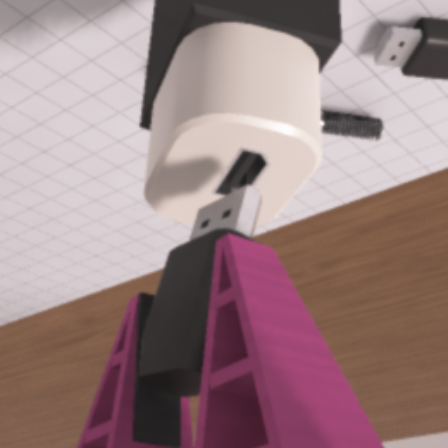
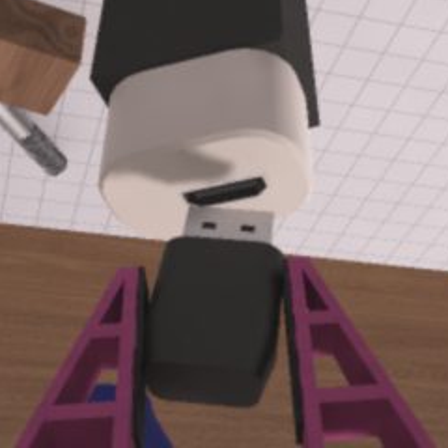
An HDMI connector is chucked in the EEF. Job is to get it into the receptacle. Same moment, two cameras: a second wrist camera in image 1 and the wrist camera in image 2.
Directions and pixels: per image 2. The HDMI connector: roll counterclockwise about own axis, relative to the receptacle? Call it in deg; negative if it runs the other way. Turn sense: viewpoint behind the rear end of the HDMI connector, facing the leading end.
-17
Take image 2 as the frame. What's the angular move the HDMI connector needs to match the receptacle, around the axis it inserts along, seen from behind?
17 degrees counterclockwise
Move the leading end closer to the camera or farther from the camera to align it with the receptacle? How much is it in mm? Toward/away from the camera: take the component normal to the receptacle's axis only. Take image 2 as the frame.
Farther, 2.4 mm
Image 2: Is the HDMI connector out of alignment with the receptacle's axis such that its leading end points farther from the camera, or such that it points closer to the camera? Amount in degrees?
Farther, 9°
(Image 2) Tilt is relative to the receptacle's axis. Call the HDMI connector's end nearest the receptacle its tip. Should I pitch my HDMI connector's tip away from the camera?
No.
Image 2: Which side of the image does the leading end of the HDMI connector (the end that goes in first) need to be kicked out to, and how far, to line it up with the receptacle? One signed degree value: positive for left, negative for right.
8°
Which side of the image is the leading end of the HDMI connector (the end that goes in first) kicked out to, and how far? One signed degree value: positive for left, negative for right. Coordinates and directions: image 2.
-8°
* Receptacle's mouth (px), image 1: (242, 175)
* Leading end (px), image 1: (233, 202)
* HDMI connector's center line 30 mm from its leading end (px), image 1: (182, 382)
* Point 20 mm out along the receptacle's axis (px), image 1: (238, 285)
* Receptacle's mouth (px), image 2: (226, 193)
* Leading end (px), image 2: (232, 217)
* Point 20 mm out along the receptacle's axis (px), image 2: (226, 300)
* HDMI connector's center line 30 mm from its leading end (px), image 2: (203, 383)
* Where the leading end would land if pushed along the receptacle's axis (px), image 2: (231, 184)
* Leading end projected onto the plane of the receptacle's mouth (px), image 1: (234, 167)
